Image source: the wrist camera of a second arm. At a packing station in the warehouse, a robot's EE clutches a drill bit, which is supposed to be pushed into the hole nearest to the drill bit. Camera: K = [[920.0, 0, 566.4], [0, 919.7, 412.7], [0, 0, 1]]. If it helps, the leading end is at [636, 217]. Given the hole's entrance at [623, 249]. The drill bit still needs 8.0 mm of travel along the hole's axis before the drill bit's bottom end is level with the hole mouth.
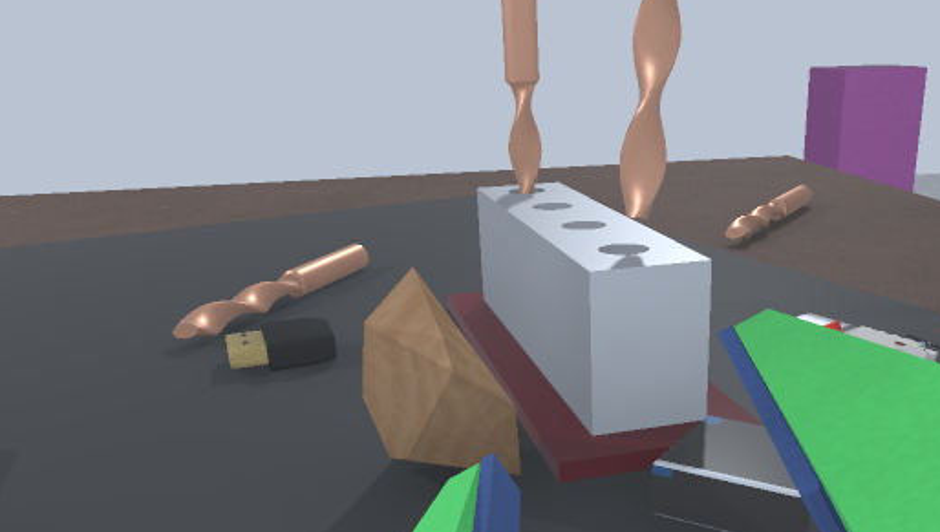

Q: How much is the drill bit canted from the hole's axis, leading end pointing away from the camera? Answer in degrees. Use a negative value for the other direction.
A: -11

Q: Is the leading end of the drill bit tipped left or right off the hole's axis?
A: Left

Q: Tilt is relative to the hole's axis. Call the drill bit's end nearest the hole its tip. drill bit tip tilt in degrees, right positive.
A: -6
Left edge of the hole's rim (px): [597, 249]
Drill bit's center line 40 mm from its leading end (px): [656, 40]
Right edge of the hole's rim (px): [649, 248]
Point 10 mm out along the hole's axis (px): [623, 207]
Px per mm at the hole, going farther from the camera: 0.9
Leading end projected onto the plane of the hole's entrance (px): [636, 251]
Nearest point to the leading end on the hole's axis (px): [623, 216]
